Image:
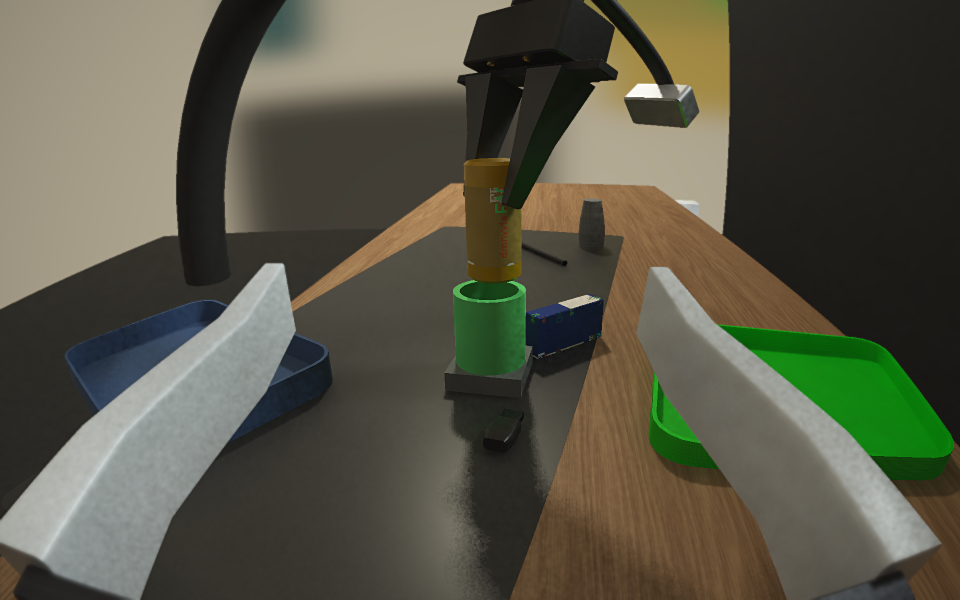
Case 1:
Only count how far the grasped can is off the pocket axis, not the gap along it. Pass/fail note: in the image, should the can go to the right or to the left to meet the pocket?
To the left
